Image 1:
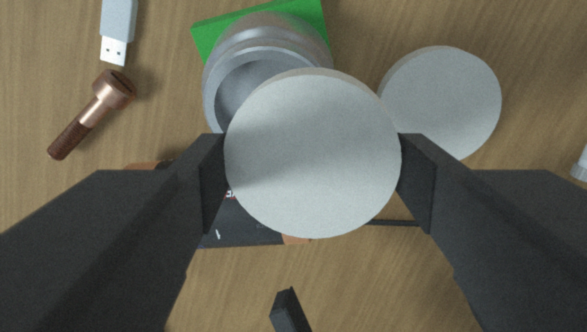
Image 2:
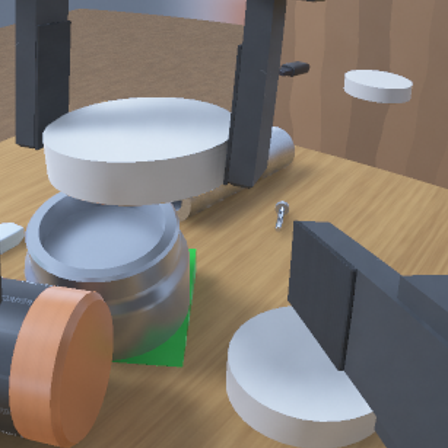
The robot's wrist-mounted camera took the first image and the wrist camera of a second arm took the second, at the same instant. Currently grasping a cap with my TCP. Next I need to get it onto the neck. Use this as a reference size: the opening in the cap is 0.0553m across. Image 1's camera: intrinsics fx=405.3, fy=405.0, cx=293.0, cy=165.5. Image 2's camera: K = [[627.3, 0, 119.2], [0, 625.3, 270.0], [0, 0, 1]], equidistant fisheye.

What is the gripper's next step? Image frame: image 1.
Swing the cap's tail end 5° right and 12° away from the camera, pivoting on its leading end. Move the cap 17 mm left. Then slide it straight on.
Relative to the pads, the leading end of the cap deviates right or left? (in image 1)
Right
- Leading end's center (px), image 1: (312, 149)
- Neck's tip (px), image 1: (267, 110)
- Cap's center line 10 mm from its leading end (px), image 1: (310, 160)
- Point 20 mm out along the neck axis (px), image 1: (264, 136)
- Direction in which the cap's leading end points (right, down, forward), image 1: [0.08, -0.41, 0.91]
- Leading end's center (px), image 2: (142, 164)
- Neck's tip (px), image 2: (101, 224)
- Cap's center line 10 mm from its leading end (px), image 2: (140, 133)
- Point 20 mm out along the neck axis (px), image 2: (95, 177)
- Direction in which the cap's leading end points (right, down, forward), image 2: [0.08, 0.84, 0.53]
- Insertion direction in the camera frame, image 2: [0.09, 0.71, 0.70]
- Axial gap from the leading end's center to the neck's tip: 29 mm
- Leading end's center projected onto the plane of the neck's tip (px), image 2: (148, 234)
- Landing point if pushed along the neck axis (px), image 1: (309, 110)
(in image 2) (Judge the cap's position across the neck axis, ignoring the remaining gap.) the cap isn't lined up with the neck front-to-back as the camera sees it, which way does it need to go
back, away from the camera
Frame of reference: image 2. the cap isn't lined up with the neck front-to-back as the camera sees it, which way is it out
forward, toward the camera
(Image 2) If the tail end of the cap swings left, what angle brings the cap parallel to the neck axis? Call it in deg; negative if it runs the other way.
1
